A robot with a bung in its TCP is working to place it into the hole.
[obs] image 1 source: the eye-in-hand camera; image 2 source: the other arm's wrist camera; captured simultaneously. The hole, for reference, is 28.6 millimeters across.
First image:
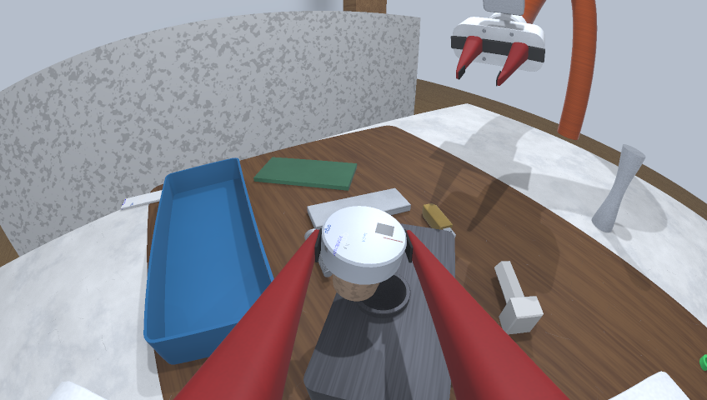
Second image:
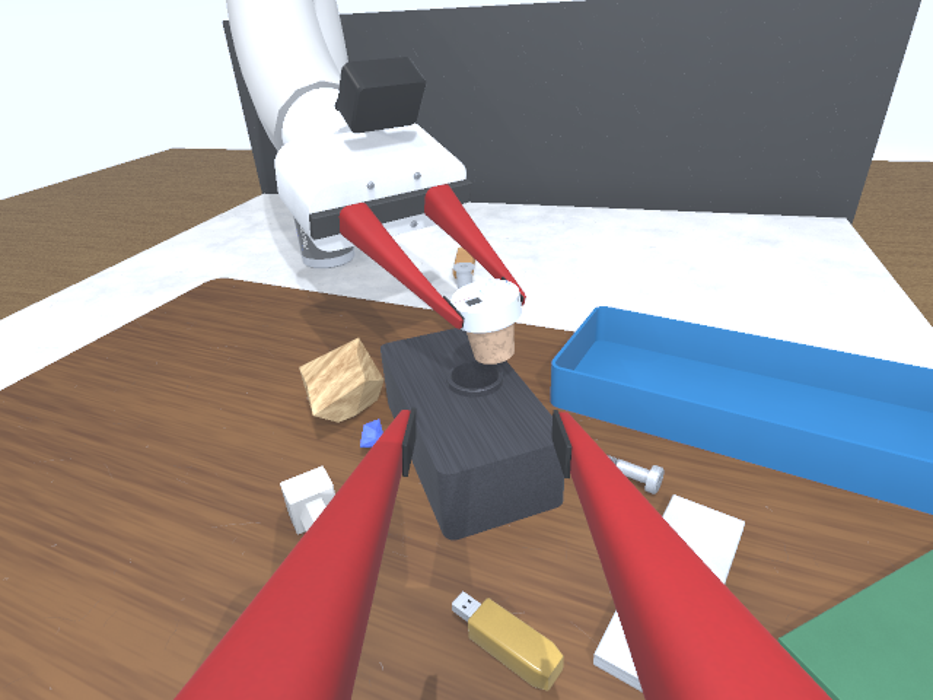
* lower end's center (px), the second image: (494, 352)
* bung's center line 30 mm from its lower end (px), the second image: (486, 308)
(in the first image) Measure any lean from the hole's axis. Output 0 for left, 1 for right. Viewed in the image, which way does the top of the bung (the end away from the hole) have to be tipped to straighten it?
0
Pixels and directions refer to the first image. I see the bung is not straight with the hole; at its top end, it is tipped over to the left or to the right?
It is tipped to the right.
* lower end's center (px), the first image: (355, 282)
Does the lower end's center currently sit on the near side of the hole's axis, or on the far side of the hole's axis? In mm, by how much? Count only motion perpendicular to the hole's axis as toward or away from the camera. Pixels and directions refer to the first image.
near side, 3 mm
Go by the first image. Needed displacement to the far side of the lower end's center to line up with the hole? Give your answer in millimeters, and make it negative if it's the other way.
3
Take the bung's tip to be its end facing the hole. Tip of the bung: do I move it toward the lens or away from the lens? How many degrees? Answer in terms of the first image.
Toward the lens, 3.1°
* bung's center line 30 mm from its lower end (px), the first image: (362, 246)
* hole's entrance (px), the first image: (382, 290)
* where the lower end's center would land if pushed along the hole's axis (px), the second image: (494, 364)
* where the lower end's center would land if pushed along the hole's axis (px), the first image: (354, 292)
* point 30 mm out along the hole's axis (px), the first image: (386, 253)
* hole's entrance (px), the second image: (474, 374)
